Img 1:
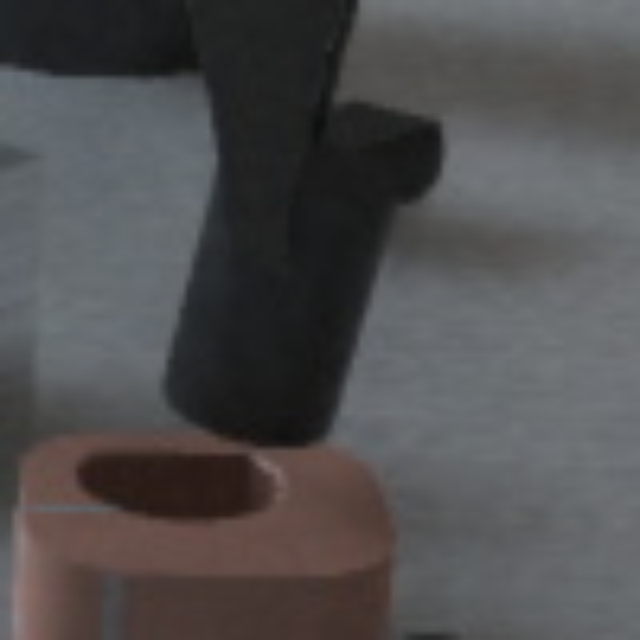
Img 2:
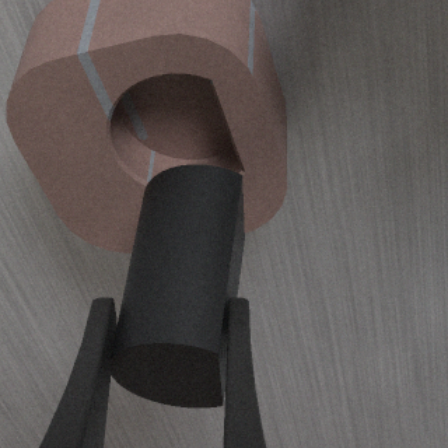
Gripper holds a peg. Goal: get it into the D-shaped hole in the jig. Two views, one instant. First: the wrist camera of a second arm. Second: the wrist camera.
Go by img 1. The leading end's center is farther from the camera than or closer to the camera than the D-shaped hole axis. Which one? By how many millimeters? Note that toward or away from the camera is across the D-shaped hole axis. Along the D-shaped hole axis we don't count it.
Farther, 3.1 mm
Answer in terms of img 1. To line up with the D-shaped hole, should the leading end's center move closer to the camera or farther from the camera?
Closer
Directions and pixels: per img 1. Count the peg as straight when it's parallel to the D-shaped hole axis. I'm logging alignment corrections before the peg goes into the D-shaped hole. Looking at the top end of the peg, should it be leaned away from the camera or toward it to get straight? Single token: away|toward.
away
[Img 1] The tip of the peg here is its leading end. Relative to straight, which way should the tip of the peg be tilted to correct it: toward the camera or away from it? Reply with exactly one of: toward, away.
toward
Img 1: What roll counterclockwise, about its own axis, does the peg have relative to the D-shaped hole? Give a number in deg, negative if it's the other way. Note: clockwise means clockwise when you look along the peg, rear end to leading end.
-15
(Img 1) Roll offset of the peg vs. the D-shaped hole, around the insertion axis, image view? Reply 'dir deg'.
cw 15
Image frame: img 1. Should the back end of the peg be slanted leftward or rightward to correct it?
It should be slanted leftward.
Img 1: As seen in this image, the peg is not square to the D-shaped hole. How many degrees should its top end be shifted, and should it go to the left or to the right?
10 degrees, to the left
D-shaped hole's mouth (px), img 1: (180, 478)
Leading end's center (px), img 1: (247, 402)
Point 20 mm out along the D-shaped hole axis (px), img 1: (191, 312)
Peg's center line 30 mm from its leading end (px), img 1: (313, 162)
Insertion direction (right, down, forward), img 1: [-0.04, 0.89, 0.46]
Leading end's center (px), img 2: (207, 206)
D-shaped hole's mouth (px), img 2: (182, 138)
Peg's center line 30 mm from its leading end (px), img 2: (180, 376)
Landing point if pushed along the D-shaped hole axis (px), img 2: (210, 170)
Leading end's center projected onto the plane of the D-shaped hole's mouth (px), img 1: (242, 472)
